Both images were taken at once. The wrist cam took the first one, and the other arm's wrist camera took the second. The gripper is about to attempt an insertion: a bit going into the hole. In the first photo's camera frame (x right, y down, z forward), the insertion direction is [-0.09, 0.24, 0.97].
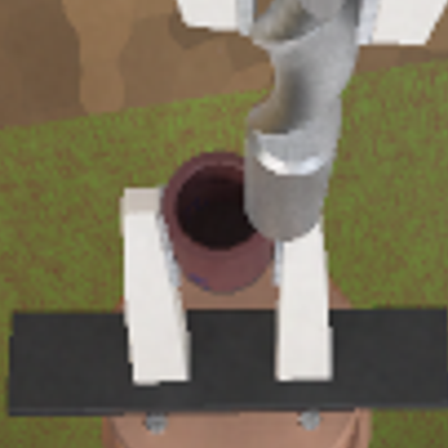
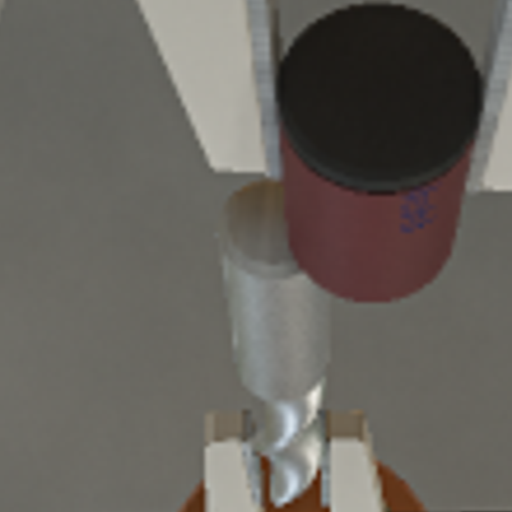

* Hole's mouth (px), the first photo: [219, 205]
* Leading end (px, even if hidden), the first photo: [284, 206]
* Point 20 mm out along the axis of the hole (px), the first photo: [215, 167]
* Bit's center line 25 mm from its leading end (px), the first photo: [289, 158]
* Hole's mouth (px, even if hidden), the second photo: [371, 224]
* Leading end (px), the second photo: [273, 223]
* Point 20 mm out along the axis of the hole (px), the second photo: [365, 304]
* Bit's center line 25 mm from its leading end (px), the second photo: [279, 322]
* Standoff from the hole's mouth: 0.6 mm
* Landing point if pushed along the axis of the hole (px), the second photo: [273, 220]
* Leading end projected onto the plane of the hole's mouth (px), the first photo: [284, 207]

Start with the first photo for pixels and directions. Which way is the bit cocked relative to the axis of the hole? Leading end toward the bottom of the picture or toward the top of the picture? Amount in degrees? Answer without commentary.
1 degree up

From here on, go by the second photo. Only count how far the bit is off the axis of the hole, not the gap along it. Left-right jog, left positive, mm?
-9.4 mm

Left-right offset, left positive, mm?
9.4 mm
